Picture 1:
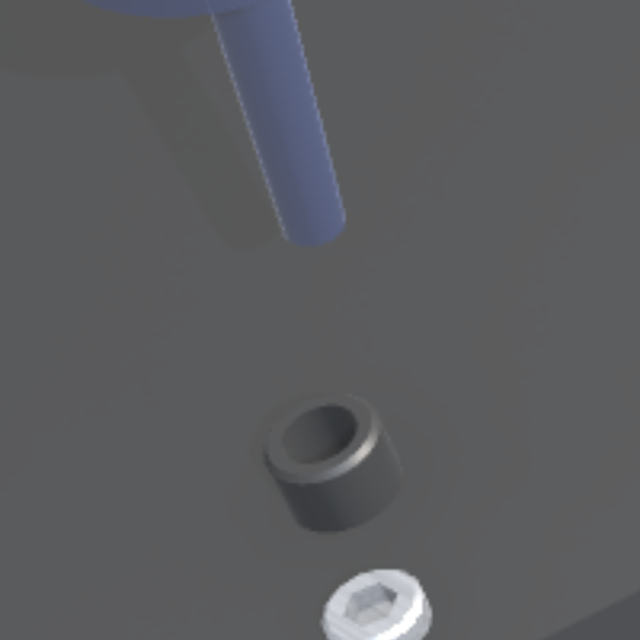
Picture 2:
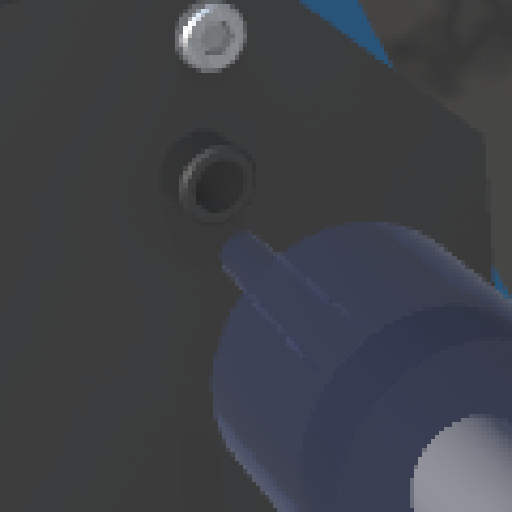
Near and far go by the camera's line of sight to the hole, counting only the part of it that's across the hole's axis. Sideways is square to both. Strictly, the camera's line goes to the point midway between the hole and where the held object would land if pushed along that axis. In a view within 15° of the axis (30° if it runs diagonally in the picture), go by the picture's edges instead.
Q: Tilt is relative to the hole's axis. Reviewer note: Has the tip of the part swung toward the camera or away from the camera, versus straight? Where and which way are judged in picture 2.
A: The tip has swung 6° away from the camera.

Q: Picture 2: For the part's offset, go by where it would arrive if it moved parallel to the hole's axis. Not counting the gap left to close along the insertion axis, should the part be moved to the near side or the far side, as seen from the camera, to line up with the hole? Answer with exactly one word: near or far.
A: far

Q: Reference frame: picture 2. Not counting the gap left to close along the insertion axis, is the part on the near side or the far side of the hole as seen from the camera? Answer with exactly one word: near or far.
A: near

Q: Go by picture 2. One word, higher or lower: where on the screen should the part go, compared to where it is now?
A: higher
